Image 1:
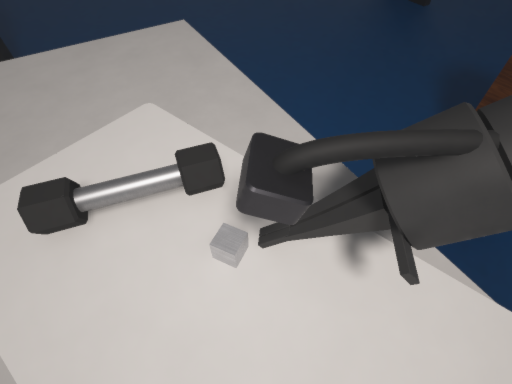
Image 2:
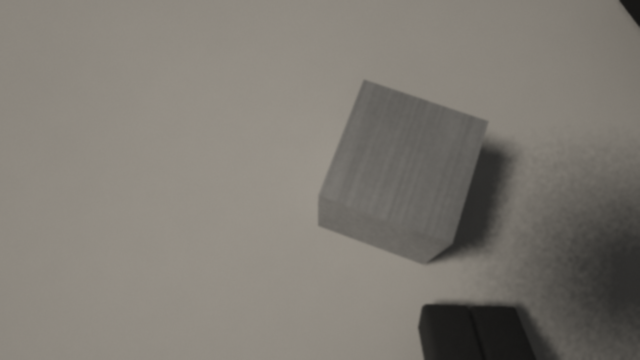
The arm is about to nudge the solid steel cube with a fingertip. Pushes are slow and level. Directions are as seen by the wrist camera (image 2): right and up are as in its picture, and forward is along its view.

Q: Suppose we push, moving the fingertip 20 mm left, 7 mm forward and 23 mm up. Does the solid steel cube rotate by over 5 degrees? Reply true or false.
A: true
